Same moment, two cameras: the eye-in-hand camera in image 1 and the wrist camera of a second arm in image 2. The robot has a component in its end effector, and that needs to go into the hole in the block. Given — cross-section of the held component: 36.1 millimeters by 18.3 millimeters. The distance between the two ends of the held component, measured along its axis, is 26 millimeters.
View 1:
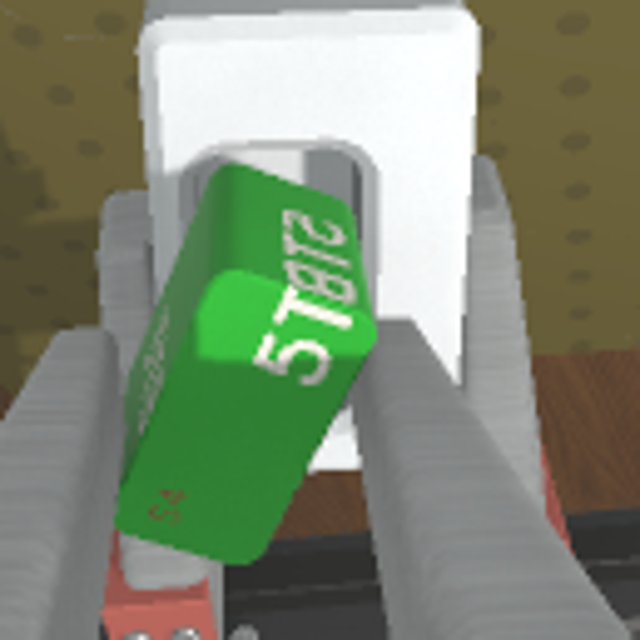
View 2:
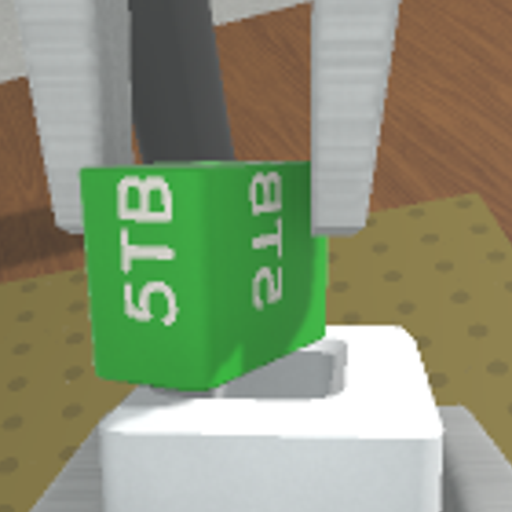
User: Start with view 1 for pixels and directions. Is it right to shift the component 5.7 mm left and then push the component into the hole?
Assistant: No. That move goes the wrong way. Swing the component's rear end 2.6° towards the camera, pivoting on its leading end. Twist it 23.4° counterclockwise, as seen from its rear end. Shift the component 5.7 mm right. Then push it straight in.

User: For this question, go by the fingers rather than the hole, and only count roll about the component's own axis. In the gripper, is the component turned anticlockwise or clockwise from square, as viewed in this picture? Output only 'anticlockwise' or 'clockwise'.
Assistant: clockwise

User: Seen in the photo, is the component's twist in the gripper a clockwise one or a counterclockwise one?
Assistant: It's a clockwise twist.

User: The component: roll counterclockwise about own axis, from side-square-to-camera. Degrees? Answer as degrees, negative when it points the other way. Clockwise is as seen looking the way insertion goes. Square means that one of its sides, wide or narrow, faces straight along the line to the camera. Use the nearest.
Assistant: -21.6
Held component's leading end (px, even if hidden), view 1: [235, 303]
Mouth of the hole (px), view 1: [281, 299]
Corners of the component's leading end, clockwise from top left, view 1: [221, 158], [357, 207], [248, 431], [124, 392]
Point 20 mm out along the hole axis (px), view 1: [289, 385]
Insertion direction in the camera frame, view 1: [-0.02, -0.47, 0.88]
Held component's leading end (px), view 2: [220, 354]
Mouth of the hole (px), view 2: [260, 362]
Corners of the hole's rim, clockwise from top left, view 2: [212, 337], [336, 339], [327, 396], [159, 393]
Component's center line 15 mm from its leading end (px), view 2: [216, 247]
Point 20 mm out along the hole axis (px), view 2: [259, 217]
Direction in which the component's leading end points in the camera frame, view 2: [0.01, 0.96, 0.29]
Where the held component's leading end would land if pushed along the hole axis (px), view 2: [220, 361]
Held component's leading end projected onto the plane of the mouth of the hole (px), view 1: [235, 300]
